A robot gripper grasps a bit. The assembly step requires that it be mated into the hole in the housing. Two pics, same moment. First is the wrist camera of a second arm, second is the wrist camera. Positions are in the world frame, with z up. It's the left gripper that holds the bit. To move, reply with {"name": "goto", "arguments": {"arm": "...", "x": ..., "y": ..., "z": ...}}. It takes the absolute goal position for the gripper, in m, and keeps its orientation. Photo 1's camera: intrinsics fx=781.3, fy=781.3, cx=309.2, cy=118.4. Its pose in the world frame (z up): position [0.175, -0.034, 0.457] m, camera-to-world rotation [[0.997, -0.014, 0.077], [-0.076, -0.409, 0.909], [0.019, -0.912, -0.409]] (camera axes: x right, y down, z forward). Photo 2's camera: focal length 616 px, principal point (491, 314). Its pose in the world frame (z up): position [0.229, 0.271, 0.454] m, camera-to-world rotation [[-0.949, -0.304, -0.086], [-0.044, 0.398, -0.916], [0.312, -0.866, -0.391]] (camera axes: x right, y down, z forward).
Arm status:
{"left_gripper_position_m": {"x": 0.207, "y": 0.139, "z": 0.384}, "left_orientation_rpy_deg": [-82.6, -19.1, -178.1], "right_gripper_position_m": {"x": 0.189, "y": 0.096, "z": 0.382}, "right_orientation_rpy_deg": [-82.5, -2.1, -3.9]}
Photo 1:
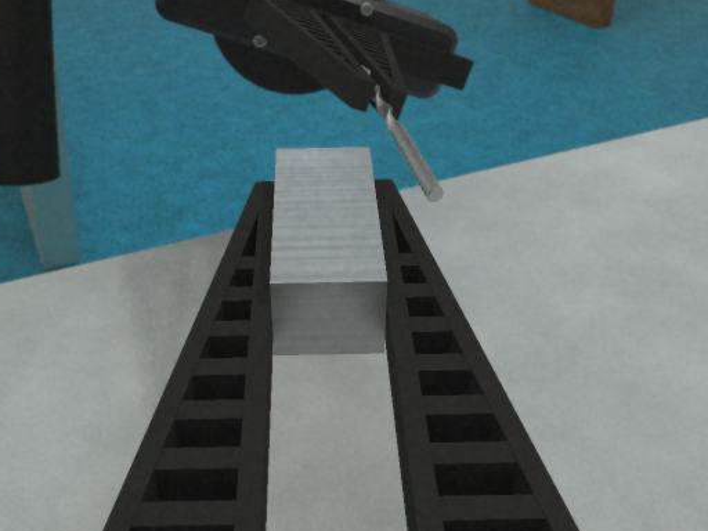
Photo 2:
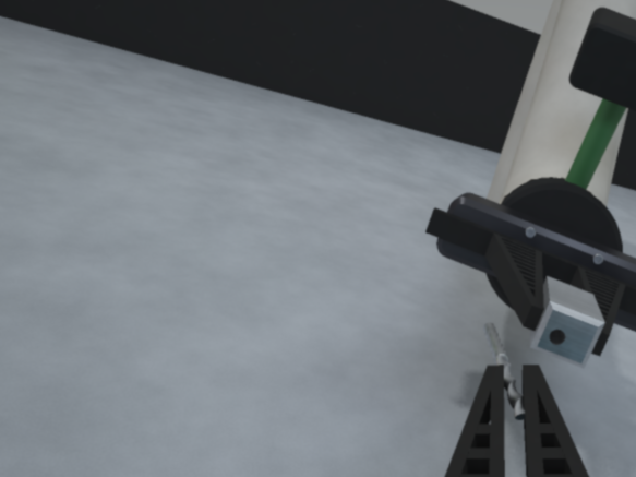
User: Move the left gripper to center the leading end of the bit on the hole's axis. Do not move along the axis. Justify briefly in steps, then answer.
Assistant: Now at {"x": 0.207, "y": 0.139, "z": 0.384}
Move by {"x": -0.020, "y": 0.001, "z": 0.004}
x: 0.207 - 0.020 = 0.187
y: 0.139 + 0.001 = 0.140
z: 0.384 + 0.004 = 0.388
So: {"name": "goto", "arguments": {"arm": "left", "x": 0.187, "y": 0.140, "z": 0.388}}

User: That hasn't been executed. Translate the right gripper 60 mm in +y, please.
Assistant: {"name": "goto", "arguments": {"arm": "right", "x": 0.189, "y": 0.156, "z": 0.382}}
